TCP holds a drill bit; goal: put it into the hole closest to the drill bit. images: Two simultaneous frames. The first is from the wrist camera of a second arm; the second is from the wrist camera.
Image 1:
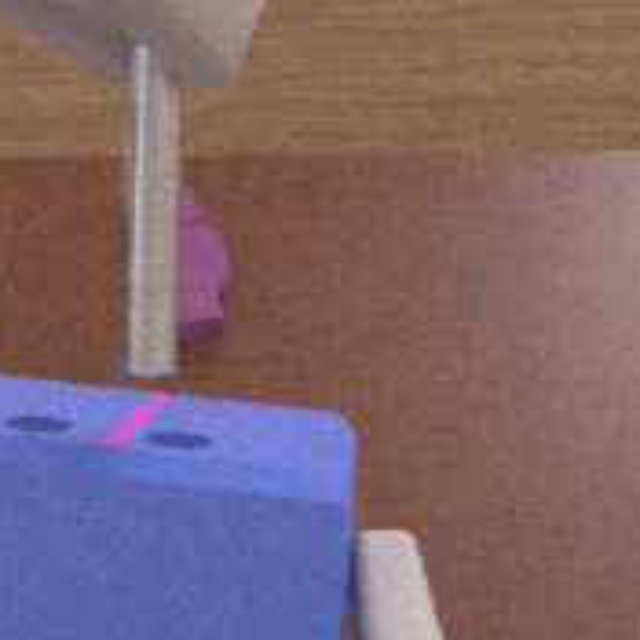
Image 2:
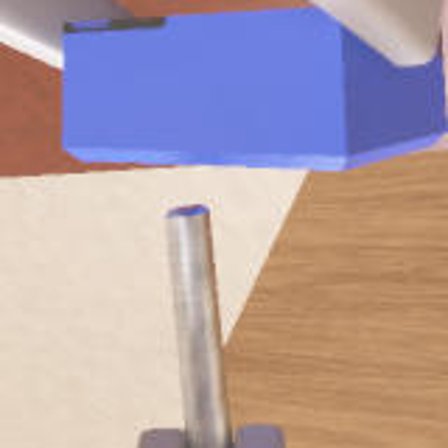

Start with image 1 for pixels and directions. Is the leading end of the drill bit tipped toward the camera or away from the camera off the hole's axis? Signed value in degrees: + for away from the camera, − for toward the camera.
-3.1

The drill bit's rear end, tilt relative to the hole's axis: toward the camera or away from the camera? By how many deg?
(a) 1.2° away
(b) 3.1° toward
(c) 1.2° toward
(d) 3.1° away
d

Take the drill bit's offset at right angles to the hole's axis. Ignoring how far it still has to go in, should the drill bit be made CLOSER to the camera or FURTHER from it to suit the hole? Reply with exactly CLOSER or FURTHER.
FURTHER

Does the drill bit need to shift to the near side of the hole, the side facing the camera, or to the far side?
far

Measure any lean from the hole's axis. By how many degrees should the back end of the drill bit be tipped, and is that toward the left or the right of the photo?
3.8°, toward the right.

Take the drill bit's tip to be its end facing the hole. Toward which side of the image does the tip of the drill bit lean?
Right

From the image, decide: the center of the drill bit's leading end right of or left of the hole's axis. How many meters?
left, 0.0030 m

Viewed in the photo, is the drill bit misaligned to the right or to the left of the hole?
Left

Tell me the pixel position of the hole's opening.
(178, 440)

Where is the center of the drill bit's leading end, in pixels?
(147, 377)

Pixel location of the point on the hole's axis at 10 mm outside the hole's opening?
(188, 311)

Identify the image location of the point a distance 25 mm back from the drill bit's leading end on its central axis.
(155, 67)

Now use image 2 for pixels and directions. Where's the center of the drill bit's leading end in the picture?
(186, 208)

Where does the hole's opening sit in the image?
(186, 158)

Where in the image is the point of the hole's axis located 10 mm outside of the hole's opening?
(187, 246)

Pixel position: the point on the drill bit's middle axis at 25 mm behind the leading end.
(209, 443)

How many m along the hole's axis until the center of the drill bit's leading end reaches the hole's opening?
0.0051 m

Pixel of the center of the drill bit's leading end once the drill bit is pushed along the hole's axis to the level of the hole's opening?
(186, 162)

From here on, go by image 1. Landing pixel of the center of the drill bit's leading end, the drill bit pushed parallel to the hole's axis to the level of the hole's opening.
(141, 445)
